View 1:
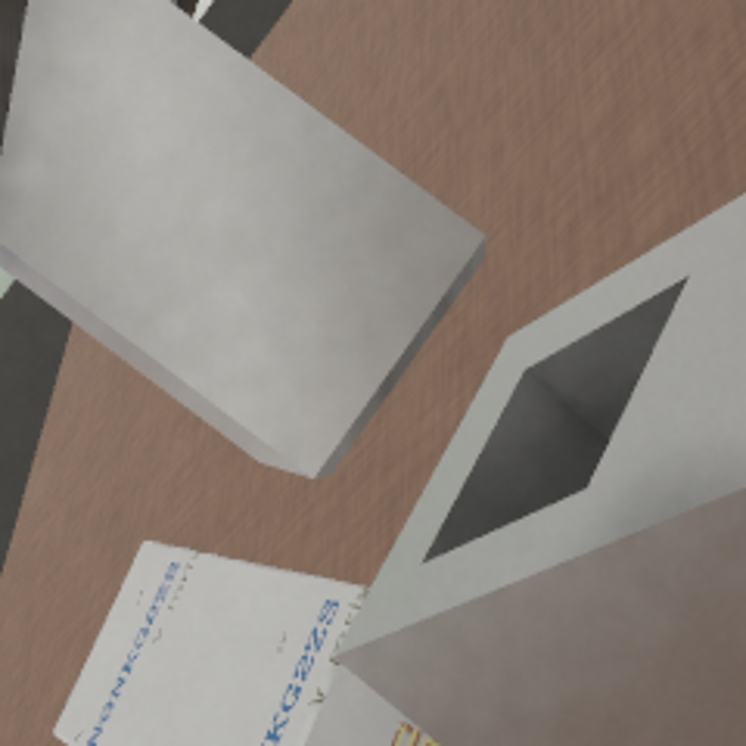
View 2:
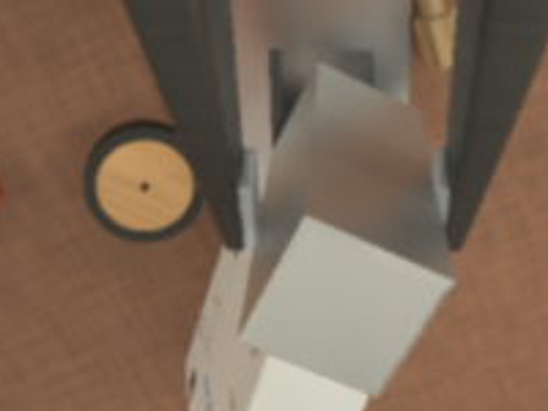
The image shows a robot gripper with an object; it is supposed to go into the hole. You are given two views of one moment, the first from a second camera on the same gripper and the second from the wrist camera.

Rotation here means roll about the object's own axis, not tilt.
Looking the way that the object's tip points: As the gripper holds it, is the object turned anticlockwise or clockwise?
Clockwise
